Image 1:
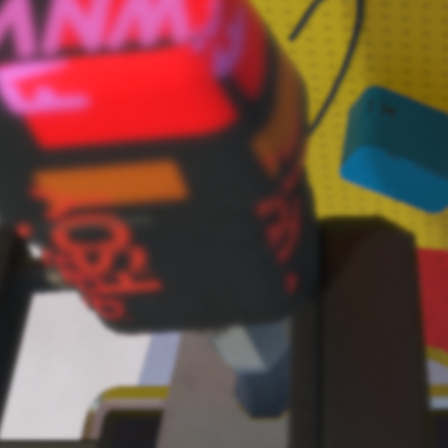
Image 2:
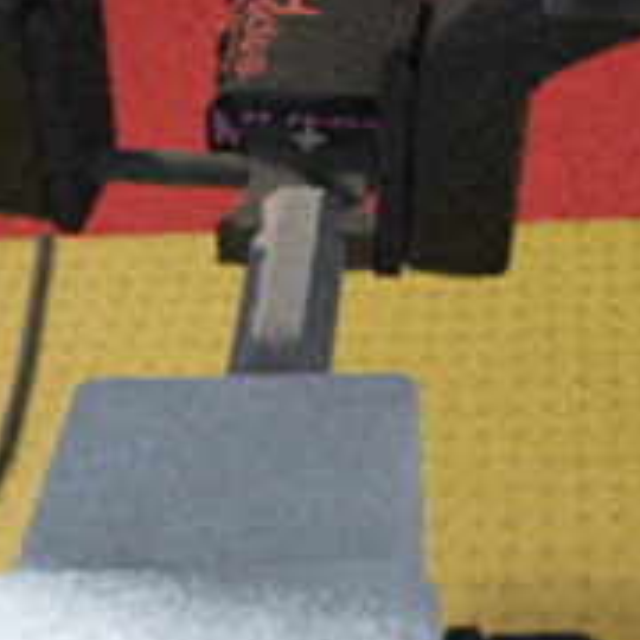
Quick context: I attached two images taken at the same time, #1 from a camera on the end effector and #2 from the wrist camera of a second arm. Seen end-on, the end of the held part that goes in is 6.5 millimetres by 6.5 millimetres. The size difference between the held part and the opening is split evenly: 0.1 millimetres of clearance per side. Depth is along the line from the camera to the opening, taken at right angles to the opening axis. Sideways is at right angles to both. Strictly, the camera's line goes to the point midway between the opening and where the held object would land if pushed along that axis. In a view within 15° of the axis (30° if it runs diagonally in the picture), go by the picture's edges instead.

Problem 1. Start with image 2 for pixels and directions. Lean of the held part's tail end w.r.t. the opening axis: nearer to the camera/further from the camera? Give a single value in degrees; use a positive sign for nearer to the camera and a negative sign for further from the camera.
12
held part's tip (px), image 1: (254, 332)
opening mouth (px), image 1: (269, 377)
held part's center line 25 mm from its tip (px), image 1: (196, 225)
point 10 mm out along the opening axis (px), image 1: (251, 321)
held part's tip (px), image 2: (276, 391)
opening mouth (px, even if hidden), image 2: (259, 496)
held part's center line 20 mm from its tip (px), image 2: (313, 157)
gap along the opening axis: 8.2 mm
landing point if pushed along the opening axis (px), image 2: (259, 496)
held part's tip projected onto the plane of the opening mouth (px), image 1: (269, 378)
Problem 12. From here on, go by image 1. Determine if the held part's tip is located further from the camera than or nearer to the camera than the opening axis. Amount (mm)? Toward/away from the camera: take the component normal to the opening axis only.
0.0 mm
